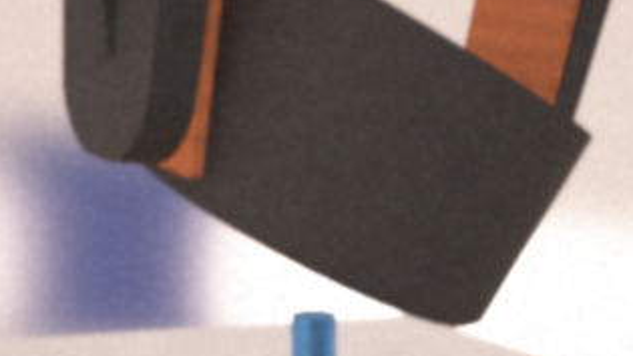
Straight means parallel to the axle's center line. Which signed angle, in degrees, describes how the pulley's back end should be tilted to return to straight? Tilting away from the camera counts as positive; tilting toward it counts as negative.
+3°

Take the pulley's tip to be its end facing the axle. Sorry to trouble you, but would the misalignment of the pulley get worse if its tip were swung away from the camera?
Yes

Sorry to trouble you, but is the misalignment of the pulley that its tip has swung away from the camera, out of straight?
Yes

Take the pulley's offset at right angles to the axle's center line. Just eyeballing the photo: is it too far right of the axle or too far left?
It's too far left.

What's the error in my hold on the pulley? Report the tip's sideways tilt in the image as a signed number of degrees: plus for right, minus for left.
-27°
